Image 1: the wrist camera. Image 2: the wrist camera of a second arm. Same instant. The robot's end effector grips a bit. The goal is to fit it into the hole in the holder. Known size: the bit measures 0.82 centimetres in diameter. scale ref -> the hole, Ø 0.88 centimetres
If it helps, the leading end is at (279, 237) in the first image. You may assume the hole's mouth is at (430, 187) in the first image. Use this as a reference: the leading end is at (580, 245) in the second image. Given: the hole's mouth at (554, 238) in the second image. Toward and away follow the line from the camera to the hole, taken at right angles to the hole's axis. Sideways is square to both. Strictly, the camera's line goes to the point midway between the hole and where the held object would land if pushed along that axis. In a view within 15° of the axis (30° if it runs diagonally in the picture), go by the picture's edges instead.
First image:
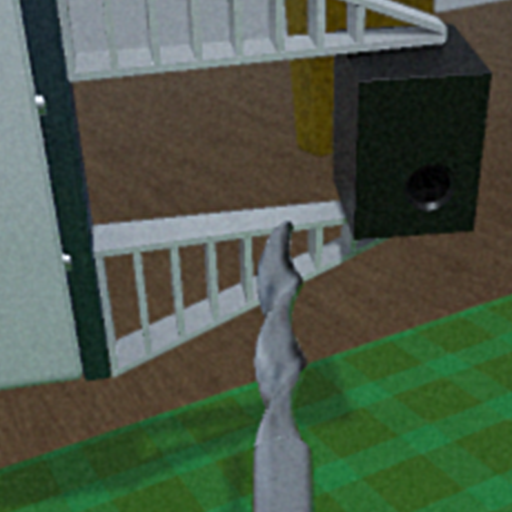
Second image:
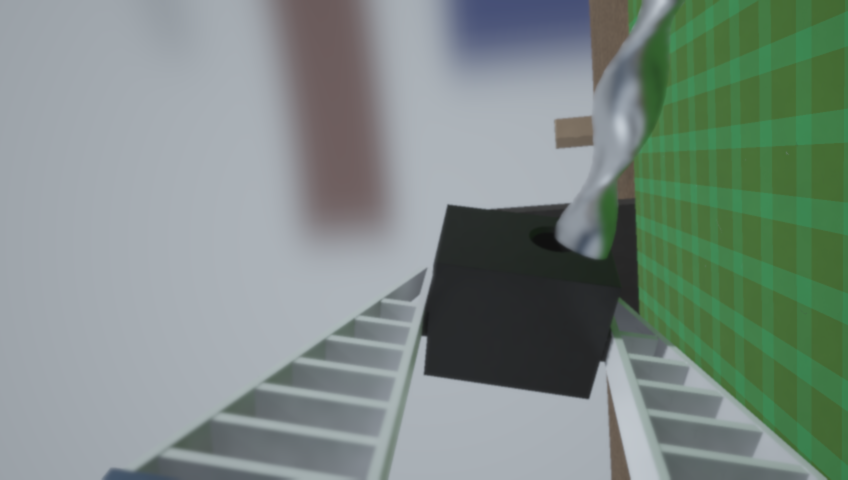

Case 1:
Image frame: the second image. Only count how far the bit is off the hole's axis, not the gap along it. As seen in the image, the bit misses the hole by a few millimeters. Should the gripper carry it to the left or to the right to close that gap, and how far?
To the left, 4.4 mm

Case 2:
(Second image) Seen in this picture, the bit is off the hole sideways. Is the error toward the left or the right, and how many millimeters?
Toward the right, 4.4 mm

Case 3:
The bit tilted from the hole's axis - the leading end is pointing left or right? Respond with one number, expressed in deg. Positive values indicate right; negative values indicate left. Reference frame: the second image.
-4

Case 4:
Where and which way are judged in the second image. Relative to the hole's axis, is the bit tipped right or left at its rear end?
right

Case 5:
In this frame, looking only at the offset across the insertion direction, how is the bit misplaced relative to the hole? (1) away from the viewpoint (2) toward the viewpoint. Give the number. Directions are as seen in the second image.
2

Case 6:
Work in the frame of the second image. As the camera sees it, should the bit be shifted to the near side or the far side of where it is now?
the far side

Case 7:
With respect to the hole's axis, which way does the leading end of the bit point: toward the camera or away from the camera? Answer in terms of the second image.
away
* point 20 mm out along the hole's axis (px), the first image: (456, 238)
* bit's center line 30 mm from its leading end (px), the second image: (648, 39)
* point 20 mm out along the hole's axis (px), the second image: (573, 148)
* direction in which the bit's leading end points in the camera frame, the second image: [-0.10, 0.80, 0.59]
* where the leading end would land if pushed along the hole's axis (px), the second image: (558, 336)
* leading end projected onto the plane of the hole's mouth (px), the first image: (270, 192)
